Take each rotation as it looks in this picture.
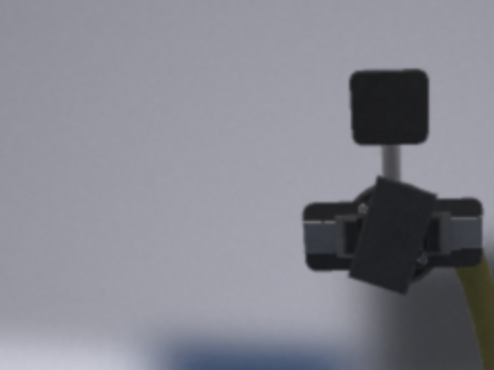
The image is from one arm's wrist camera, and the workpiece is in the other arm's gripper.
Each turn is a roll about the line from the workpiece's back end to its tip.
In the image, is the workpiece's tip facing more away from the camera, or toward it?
toward
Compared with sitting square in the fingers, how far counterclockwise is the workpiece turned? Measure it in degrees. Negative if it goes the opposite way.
-19.0
